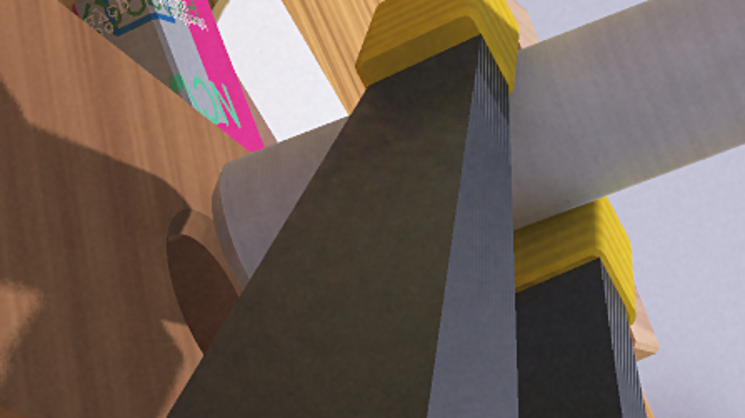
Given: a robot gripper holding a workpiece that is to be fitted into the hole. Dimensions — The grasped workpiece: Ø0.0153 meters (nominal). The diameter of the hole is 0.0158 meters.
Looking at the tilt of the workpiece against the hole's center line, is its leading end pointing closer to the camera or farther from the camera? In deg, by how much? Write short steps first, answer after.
If it were straight, the workpiece would be seen about 69° from end-on
It's seen about 72° from end-on
Its rear end leans 72 - 69 = 3° farther from the camera, so its leading end points closer to the camera
Final answer: 3° closer
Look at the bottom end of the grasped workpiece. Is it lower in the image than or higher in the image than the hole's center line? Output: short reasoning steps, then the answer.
Leading end at (241, 244), hole at (225, 303)
Gap along the axis ≈ 3.9 mm
Pushed straight in, it lands at (205, 260)
Its miss has a component of 47.7 px up in the image
Scale that way ≈ 10.66 px/mm
Offset = 47.7 / 10.66 = 4.5 mm
Final answer: higher
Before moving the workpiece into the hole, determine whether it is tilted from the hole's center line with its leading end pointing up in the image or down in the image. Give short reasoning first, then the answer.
Leading end at (241, 244)
30 mm back along its center line: (540, 131)
If it were straight, that would be at (529, 114)
The difference has a component of 19.4 px down in the image
At about 11.02 px/mm, that's 19.4 / 11.02 = 1.8 mm
Its rear end leans asin(1.8 / 30) = 3° that way, so its leading end points up in the image
Final answer: up
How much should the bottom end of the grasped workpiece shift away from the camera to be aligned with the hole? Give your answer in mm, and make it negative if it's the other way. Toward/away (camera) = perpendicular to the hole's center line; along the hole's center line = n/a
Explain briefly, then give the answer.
Leading end at (241, 244), hole at (225, 303)
Gap along the axis ≈ 3.9 mm
Pushed straight in, it lands at (205, 260)
Its miss has a component of 0.6 px closer to the camera
Scale that way ≈ 4.25 px/mm
Offset = 0.6 / 4.25 = 0.1 mm
Final answer: +0.1
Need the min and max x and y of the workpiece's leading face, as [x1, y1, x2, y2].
[211, 185, 269, 303]
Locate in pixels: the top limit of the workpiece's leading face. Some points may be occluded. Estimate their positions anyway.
(218, 185)
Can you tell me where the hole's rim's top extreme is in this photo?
(190, 227)
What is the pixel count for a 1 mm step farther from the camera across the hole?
4.2
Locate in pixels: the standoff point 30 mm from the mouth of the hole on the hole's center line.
(511, 176)
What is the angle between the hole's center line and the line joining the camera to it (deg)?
67
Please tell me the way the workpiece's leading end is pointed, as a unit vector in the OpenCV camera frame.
[-0.93, 0.35, 0.10]
